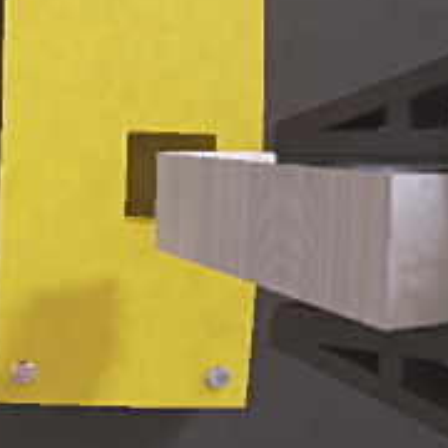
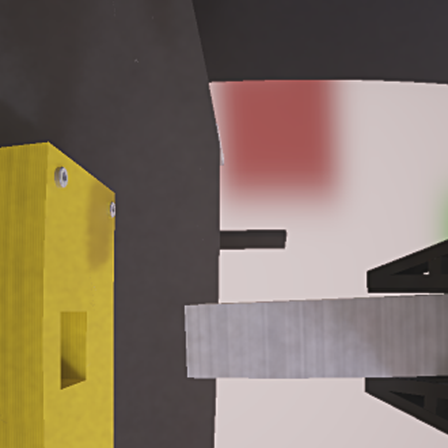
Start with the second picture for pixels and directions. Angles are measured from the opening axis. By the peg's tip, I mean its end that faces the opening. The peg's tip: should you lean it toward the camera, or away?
toward

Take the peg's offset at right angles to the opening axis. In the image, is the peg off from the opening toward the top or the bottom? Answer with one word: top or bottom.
top

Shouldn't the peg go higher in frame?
No
